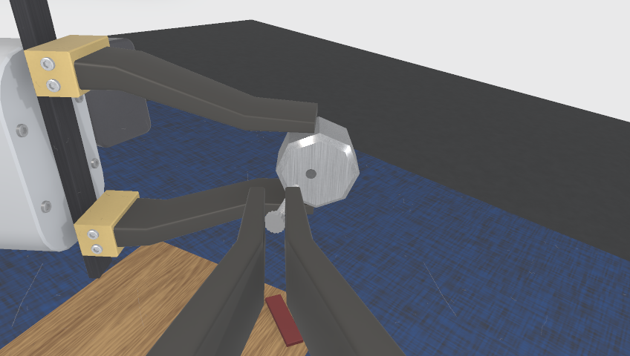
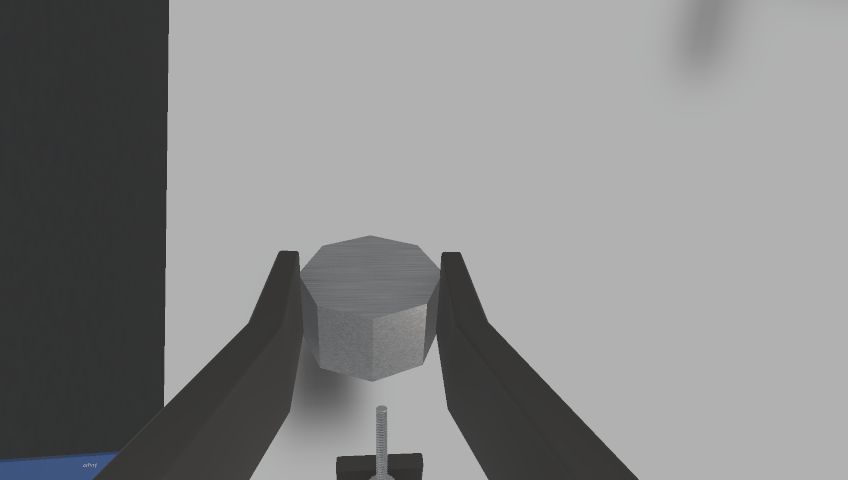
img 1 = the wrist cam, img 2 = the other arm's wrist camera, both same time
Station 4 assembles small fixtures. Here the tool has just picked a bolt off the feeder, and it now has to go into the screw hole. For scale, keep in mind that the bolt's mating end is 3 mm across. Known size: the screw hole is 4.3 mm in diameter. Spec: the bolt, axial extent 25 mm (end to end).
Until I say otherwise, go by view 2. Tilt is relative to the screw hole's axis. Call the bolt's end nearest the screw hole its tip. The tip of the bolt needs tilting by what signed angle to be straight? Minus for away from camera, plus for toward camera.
+15°
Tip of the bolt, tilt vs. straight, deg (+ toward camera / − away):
-15°
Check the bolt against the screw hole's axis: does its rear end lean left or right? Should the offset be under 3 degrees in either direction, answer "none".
none
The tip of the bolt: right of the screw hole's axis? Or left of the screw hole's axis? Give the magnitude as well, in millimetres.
2.7 mm right
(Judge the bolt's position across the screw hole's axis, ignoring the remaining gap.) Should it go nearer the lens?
No
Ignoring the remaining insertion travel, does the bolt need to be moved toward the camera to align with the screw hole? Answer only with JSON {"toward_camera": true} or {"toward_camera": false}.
{"toward_camera": false}
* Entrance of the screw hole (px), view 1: [311, 174]
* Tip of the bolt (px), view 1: [296, 187]
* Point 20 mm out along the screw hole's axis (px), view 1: [311, 199]
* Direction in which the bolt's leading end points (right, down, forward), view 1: [0.25, -0.44, 0.86]
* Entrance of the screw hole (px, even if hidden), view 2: [371, 347]
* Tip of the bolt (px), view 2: [381, 408]
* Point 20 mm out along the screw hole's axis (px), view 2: [371, 403]
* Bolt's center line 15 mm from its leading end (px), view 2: [381, 457]
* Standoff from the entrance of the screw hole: 16.0 mm
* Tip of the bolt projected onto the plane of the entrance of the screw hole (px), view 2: [382, 362]
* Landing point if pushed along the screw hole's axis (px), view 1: [297, 167]
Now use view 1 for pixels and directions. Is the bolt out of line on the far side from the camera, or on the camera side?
On the camera side, 2.5 mm.
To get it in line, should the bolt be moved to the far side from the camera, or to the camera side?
To the far side from the camera, 2.5 mm.
